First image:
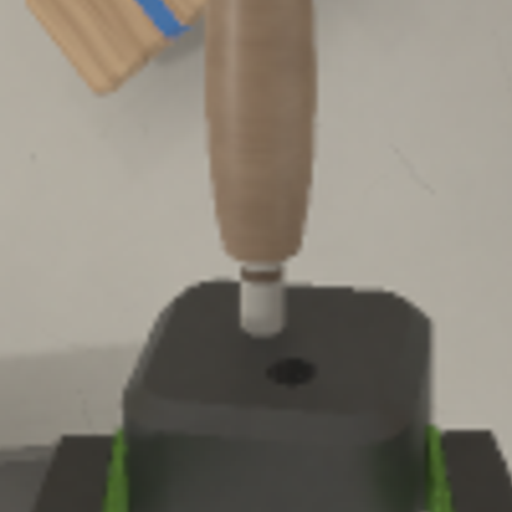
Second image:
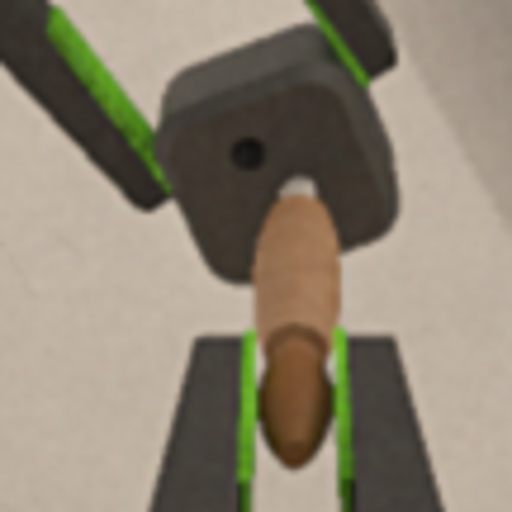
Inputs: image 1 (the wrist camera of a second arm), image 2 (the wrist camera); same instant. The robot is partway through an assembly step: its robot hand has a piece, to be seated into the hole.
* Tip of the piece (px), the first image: (262, 325)
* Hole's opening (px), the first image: (292, 371)
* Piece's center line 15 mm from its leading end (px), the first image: (261, 168)
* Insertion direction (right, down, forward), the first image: [0.03, 0.91, 0.41]
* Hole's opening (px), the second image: (248, 154)
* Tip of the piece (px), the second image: (299, 192)
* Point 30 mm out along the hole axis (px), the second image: (242, 267)
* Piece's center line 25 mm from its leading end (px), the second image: (297, 292)
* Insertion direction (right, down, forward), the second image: [0.00, -0.32, 0.95]
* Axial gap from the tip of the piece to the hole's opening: 0.5 mm
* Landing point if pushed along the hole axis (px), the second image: (299, 190)
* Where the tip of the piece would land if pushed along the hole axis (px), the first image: (263, 330)
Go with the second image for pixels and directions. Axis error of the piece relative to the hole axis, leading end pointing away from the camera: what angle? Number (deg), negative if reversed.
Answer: -1
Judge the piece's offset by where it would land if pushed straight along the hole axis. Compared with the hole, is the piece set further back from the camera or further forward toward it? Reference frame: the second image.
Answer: Further back
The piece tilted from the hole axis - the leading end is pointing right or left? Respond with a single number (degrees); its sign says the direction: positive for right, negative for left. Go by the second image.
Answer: 1
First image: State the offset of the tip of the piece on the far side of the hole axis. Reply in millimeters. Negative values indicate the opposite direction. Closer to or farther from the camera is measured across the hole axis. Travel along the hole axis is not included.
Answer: 6.9
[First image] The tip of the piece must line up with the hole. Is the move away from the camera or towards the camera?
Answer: Towards
